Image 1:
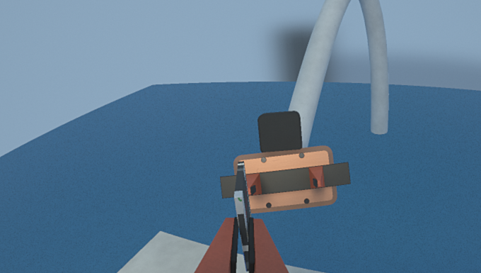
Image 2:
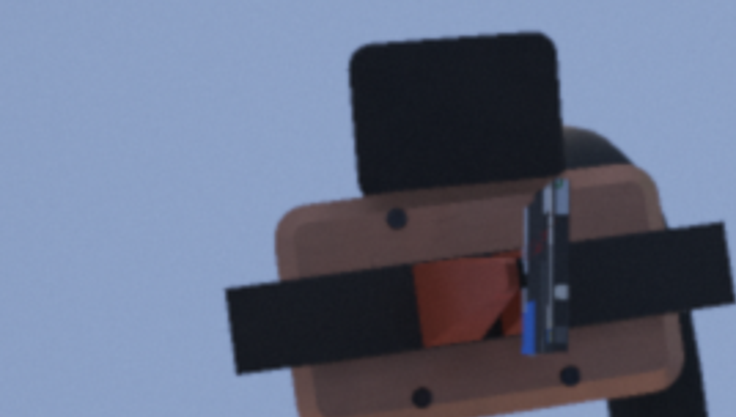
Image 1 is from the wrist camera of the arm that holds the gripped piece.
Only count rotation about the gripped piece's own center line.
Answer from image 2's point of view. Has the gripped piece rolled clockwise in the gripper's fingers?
Yes
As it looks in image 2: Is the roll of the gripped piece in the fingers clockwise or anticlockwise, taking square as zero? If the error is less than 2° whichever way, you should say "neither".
Clockwise
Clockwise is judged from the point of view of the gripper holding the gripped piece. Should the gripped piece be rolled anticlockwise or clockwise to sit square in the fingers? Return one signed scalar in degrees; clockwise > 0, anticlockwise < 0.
+9
